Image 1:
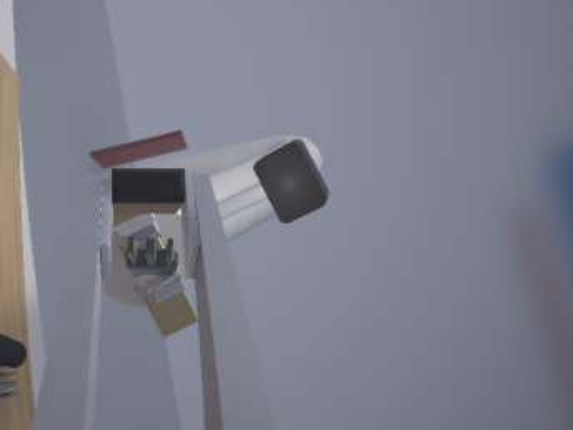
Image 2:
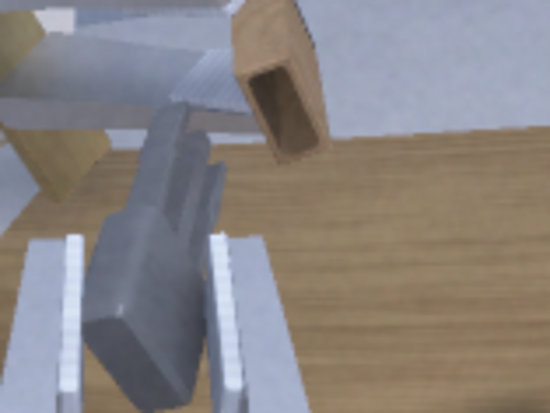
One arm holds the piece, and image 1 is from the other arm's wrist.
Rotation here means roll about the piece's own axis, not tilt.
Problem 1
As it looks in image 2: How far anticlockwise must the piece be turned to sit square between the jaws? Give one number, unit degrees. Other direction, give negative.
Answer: -29
